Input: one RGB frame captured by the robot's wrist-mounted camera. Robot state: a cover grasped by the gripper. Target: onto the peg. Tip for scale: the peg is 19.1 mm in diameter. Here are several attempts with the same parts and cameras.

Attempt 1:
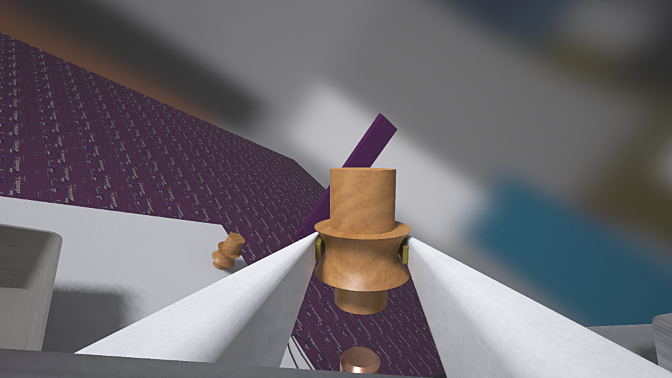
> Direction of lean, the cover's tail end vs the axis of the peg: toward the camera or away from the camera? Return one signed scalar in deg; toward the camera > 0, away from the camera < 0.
0

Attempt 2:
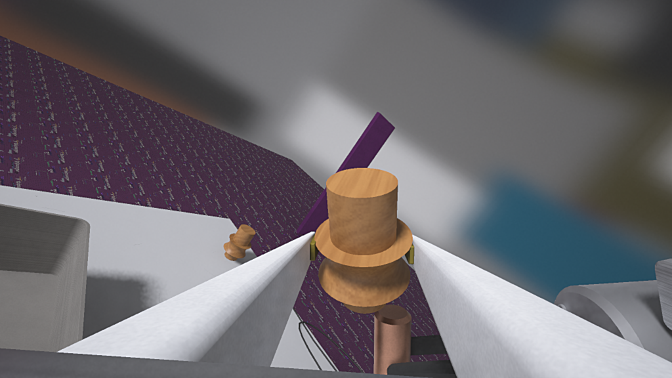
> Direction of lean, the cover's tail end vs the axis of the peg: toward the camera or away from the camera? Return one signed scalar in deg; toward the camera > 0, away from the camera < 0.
20

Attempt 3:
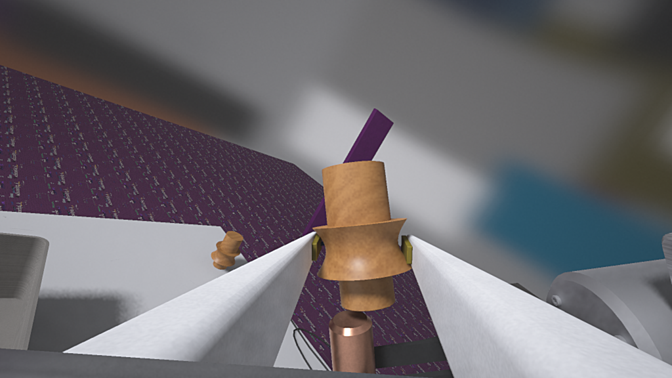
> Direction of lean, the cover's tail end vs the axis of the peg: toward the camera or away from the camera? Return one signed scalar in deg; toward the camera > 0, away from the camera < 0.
-10

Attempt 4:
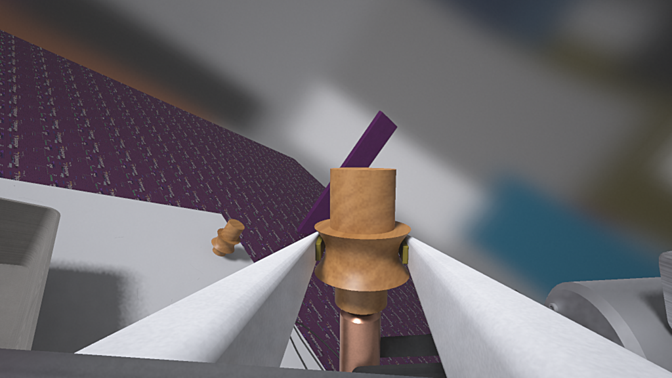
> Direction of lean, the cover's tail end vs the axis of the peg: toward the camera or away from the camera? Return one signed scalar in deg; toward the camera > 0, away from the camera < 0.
0

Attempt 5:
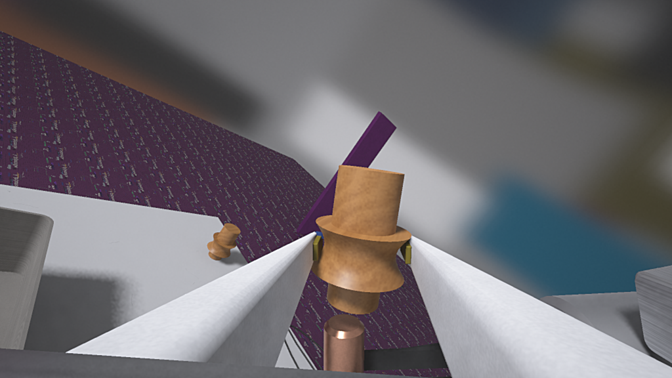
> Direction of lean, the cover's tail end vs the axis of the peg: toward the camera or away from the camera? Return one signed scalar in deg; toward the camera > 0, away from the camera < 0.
0

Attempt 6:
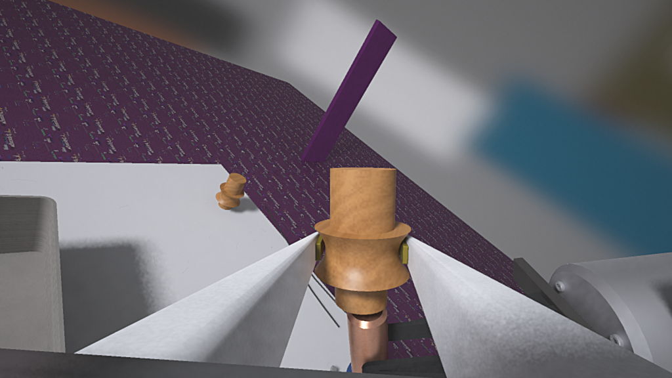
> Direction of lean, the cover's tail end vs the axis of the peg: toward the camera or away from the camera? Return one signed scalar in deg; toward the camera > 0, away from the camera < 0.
-15
